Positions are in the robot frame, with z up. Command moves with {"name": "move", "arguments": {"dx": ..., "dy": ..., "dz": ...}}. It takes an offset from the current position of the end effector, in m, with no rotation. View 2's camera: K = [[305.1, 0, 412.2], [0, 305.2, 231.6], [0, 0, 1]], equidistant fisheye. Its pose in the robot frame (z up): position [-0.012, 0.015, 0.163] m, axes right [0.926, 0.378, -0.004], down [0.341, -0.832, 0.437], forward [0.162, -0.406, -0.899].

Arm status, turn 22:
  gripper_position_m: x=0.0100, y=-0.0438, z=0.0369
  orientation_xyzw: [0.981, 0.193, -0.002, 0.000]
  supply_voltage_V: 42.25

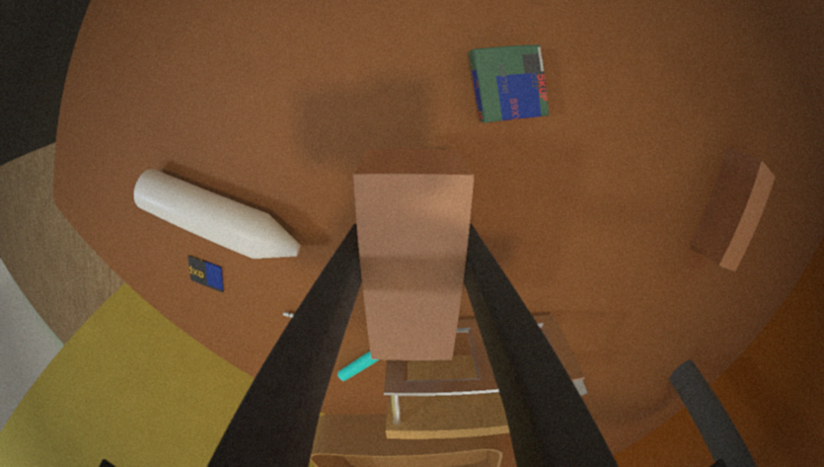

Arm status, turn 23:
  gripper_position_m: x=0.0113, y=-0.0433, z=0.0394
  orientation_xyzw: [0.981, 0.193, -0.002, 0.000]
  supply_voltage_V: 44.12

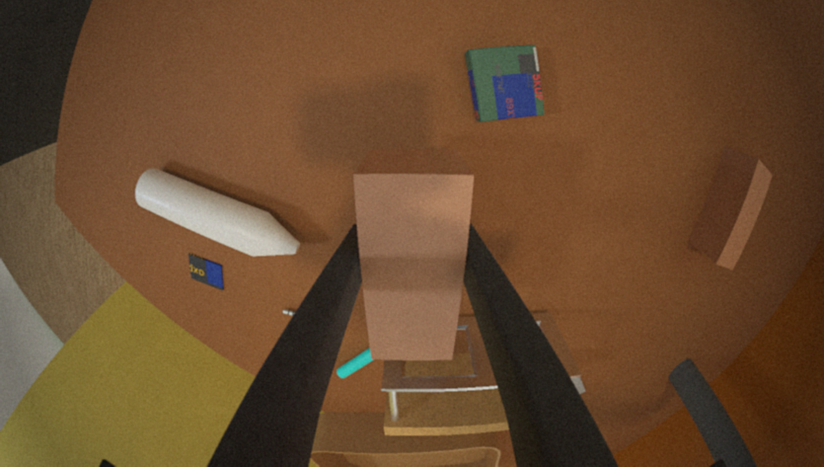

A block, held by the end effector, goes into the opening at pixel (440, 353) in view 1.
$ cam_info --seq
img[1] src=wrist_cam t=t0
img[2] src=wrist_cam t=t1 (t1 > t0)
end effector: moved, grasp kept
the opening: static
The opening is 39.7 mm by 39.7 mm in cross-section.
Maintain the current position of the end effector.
{"name": "move", "arguments": {"dx": 0.0000, "dy": 0.0000, "dz": 0.0000}}
